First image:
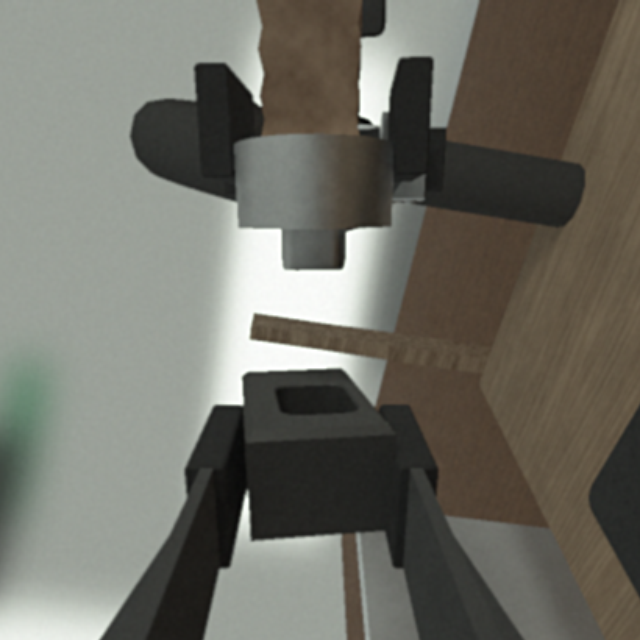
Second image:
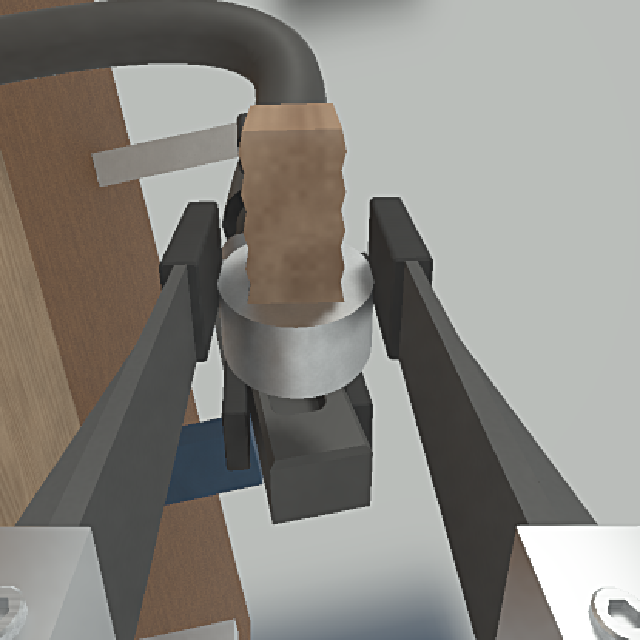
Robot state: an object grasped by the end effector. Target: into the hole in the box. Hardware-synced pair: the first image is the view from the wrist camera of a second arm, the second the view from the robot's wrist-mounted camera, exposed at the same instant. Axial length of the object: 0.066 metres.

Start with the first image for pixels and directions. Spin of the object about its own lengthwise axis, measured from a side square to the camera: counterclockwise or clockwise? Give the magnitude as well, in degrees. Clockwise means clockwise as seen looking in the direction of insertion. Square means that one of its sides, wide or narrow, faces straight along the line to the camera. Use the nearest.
4 degrees clockwise
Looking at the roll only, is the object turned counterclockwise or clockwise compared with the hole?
Clockwise
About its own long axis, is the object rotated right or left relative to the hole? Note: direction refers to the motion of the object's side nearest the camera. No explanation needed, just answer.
Left
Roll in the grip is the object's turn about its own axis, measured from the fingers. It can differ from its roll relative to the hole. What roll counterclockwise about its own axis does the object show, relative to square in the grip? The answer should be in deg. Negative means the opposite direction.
0
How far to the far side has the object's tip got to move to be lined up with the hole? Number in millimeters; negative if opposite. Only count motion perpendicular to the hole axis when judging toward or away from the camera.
-24
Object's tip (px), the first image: (315,267)
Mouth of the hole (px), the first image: (314,397)
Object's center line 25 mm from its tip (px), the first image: (314,158)
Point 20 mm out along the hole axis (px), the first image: (313,308)
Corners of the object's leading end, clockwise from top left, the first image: (281,271), (291,263), (344,263), (343,271)
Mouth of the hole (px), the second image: (293,385)
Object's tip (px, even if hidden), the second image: (297,366)
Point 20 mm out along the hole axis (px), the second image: (292,333)
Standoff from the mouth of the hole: 27 mm
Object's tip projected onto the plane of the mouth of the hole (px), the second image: (298,444)
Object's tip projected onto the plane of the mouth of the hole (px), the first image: (316,371)
